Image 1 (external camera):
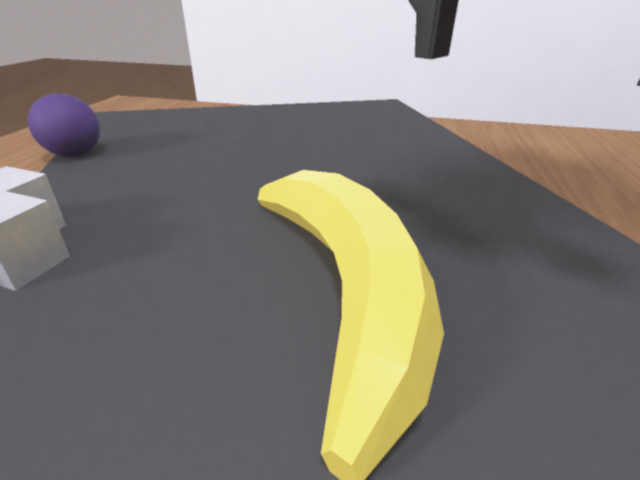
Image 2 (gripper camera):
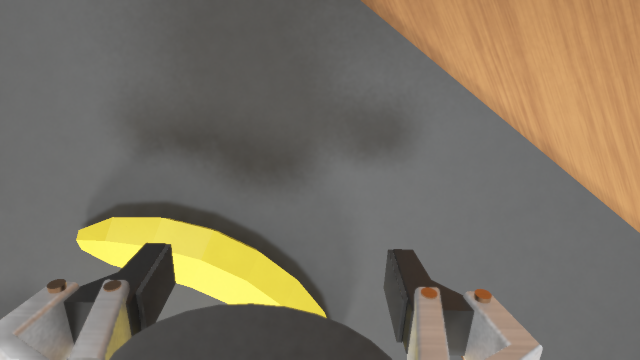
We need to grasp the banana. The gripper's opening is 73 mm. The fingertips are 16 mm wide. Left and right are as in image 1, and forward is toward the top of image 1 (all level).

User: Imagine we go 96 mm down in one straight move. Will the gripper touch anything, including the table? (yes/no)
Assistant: yes
